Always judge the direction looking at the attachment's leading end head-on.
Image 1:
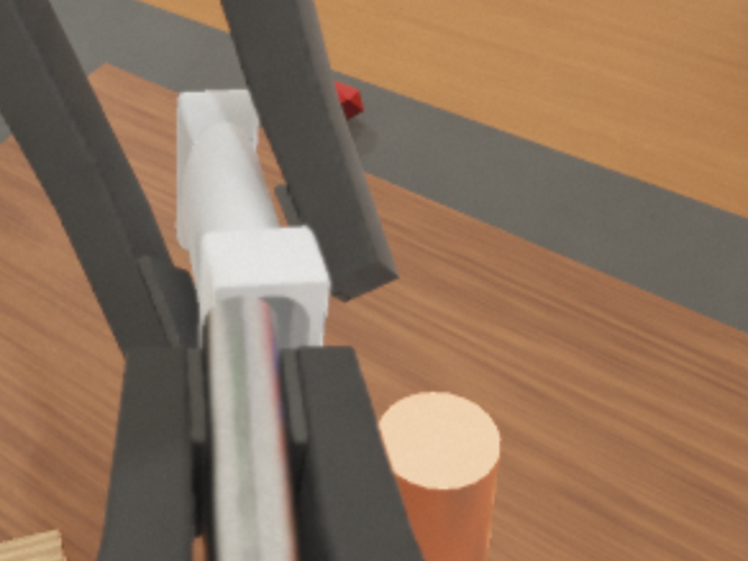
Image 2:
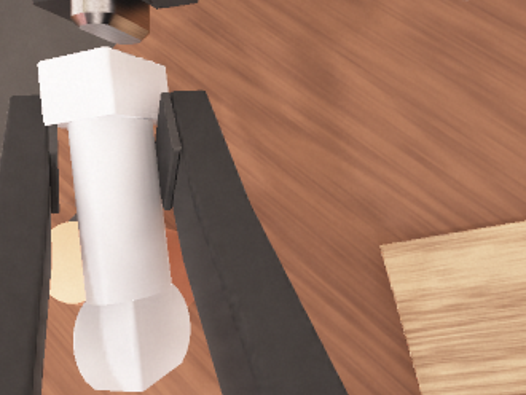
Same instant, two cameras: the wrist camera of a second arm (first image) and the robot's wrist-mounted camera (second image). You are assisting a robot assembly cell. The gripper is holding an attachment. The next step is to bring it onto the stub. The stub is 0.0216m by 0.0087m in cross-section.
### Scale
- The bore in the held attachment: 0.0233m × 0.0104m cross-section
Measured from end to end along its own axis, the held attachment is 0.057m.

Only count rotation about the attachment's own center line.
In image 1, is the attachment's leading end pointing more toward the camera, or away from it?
Toward
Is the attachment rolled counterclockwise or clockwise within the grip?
Clockwise
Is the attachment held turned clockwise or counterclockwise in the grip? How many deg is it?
Clockwise, 31°
